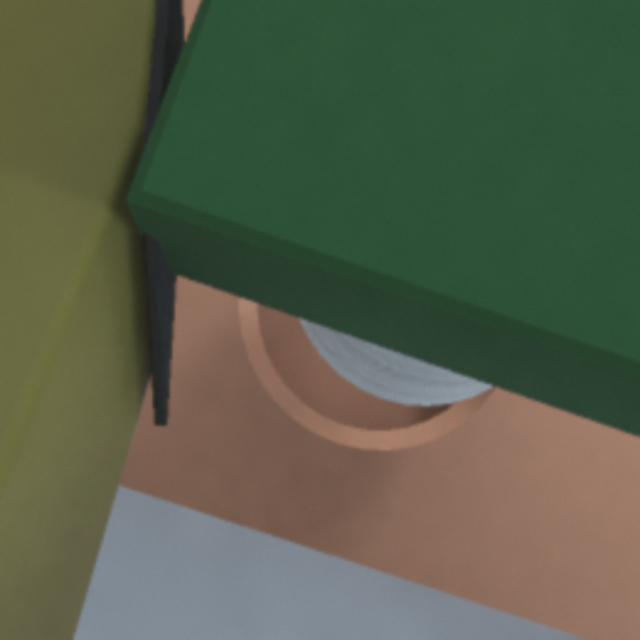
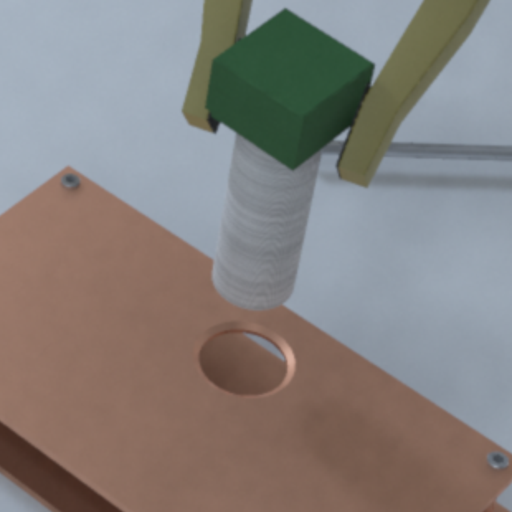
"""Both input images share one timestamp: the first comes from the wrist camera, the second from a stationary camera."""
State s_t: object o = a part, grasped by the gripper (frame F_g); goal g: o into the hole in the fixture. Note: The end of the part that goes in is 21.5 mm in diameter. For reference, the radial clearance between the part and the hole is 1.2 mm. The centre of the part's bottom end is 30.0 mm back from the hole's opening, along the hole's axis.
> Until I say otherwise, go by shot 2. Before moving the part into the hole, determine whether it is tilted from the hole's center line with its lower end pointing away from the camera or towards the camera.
Away
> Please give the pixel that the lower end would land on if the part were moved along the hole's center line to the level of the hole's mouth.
[239, 357]
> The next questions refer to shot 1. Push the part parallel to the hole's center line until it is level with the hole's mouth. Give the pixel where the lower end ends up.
[392, 304]
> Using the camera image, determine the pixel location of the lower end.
[421, 269]
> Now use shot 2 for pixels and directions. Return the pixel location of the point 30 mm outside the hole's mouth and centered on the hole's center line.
[258, 281]
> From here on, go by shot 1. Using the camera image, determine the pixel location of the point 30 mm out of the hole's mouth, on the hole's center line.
[404, 269]
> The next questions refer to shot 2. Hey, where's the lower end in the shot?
[253, 279]
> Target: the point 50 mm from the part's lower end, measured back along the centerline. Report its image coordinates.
[278, 142]
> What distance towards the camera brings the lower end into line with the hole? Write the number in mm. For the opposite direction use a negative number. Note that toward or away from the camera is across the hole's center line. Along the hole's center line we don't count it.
+0.3
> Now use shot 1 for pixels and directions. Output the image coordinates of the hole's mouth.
[378, 304]
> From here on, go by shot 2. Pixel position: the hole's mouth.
[243, 359]
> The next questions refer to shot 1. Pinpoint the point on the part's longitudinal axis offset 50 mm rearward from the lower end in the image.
[494, 135]
